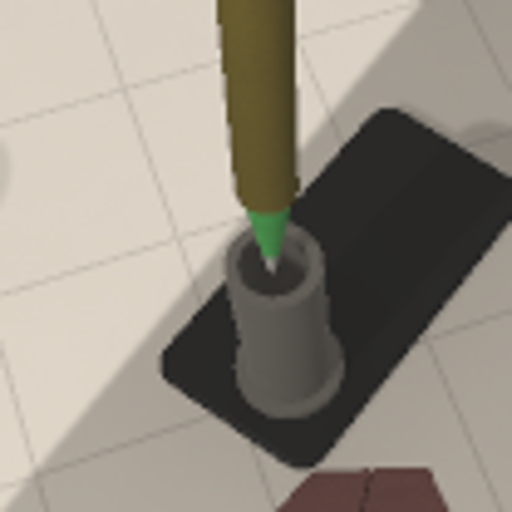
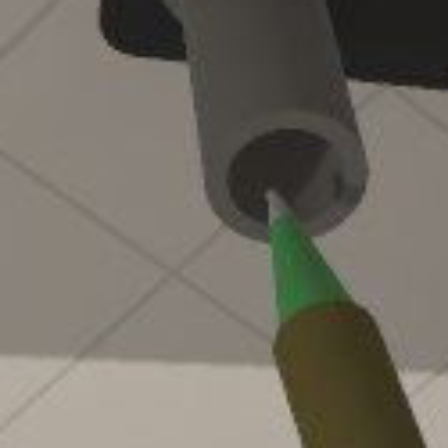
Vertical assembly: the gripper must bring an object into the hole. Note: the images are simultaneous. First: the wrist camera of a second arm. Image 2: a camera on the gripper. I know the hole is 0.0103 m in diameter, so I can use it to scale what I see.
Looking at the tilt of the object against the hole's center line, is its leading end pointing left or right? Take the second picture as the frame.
left
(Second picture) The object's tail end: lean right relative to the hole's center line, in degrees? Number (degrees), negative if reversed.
+5.9
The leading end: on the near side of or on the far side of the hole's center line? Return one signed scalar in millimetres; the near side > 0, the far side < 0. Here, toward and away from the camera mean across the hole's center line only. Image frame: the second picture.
-0.3
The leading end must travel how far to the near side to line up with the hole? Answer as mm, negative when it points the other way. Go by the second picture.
+0.3
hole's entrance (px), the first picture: [273, 264]
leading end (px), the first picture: [271, 269]
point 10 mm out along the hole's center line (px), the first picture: [268, 230]
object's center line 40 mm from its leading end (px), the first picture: [260, 80]
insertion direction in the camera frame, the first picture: [-0.04, 0.43, 0.90]
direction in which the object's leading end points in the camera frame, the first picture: [-0.07, 0.51, 0.86]
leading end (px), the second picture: [272, 192]
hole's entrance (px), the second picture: [286, 178]
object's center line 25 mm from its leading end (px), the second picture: [344, 394]
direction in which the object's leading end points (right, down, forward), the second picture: [-0.13, -0.44, 0.89]
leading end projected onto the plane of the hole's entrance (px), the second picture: [270, 184]
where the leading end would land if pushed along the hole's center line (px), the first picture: [272, 273]
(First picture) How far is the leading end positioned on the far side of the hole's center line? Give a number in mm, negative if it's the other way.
-1.4
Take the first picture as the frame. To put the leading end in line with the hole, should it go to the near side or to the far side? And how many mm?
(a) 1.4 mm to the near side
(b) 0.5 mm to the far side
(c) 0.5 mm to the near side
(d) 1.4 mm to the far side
d
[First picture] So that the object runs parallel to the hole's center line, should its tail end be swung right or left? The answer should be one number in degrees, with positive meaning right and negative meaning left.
-3.1
